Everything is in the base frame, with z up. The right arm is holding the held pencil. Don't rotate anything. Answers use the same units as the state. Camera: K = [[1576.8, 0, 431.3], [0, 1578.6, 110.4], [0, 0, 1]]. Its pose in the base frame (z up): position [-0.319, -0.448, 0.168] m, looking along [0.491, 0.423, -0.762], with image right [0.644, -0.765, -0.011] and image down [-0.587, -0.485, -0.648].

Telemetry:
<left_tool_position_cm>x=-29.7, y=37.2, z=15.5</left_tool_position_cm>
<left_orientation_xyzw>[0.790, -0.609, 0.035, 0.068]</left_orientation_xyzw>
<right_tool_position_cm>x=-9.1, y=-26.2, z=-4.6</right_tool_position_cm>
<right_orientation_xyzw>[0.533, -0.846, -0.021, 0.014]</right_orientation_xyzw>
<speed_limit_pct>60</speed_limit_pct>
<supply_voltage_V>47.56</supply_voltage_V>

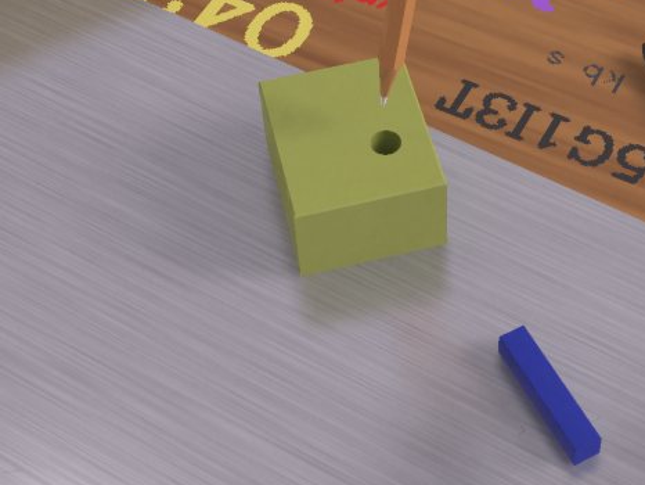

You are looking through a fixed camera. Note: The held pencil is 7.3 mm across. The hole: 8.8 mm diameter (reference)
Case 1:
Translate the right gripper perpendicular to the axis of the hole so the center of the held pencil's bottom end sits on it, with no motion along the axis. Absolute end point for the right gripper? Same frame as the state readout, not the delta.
x=-9.5, y=-26.6, z=-4.6
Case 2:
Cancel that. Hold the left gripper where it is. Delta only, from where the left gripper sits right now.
x=0.0, y=0.0, z=0.0
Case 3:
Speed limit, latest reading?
60%
